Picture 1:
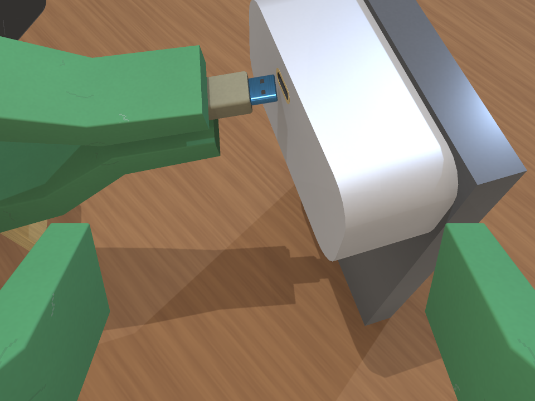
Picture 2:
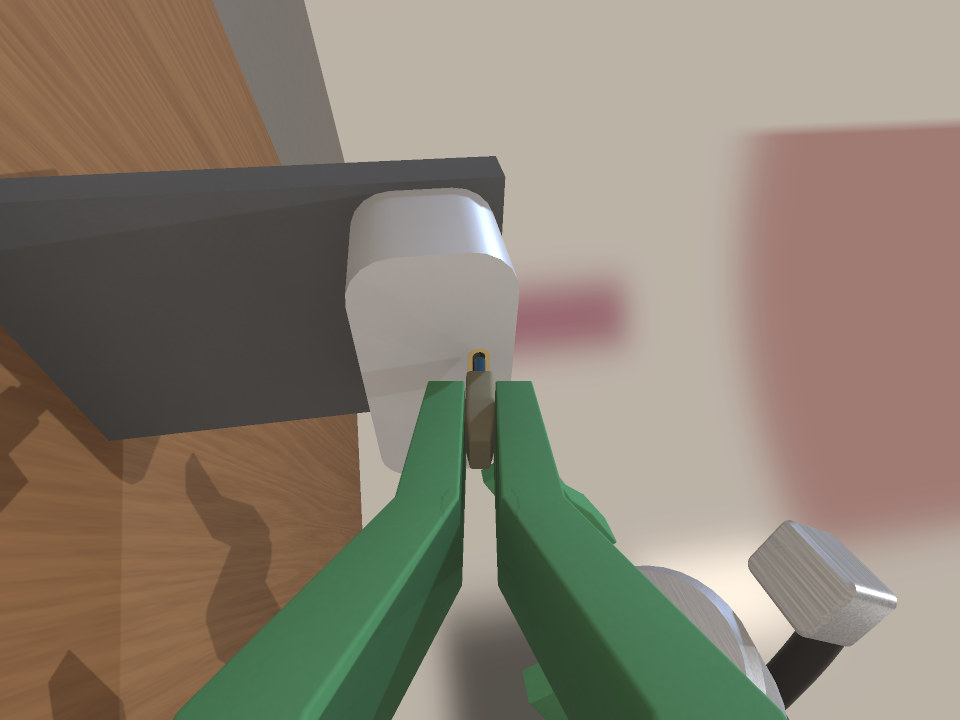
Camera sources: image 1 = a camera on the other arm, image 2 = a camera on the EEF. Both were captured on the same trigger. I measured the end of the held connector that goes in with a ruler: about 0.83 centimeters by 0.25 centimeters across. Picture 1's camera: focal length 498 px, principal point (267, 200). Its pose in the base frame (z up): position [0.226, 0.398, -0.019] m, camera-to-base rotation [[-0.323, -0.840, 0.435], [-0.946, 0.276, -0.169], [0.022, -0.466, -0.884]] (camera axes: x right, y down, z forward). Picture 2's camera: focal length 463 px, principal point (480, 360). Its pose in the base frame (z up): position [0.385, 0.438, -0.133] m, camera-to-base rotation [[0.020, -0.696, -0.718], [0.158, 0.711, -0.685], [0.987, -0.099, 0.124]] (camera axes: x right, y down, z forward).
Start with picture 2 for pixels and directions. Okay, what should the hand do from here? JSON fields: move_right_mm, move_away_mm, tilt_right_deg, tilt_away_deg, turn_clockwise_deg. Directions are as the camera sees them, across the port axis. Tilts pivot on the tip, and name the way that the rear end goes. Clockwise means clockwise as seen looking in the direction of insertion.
{"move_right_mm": 0.0, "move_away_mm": 0.0, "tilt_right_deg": 7, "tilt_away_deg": 14, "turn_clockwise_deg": 0}
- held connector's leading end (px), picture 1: (276, 87)
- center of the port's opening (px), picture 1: (282, 85)
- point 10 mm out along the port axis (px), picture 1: (246, 94)
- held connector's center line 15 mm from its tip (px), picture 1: (219, 96)
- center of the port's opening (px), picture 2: (478, 365)
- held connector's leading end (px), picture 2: (480, 371)
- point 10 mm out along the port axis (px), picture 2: (485, 397)
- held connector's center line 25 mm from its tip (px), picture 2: (480, 446)
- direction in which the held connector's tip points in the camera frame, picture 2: [0.00, -0.54, 0.84]
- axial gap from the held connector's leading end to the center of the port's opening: 2 mm
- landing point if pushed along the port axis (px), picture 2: (478, 365)
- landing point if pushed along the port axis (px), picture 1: (282, 86)
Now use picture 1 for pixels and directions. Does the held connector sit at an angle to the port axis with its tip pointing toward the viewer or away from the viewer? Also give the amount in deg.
toward, 15°
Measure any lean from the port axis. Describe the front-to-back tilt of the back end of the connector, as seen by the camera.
Leaning away from the camera
